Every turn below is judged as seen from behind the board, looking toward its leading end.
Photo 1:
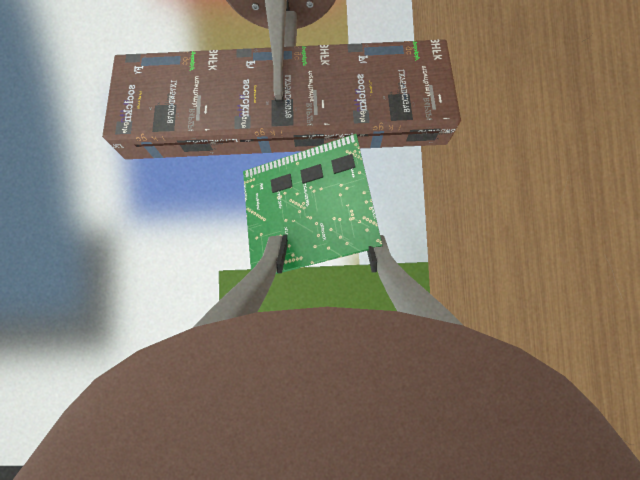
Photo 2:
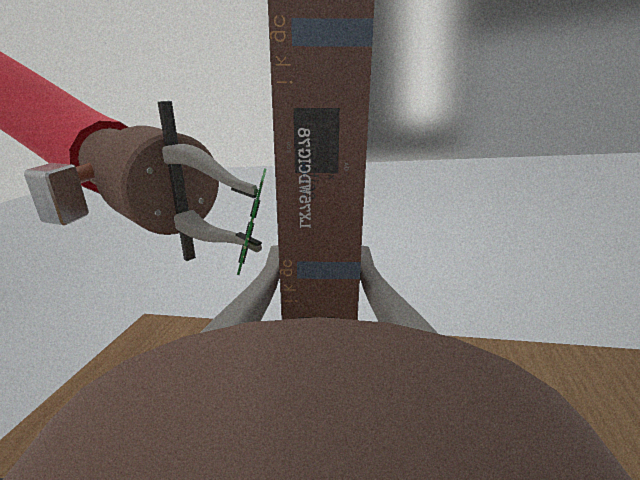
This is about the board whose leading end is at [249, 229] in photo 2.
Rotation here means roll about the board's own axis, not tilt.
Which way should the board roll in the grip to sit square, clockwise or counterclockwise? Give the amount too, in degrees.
17° clockwise
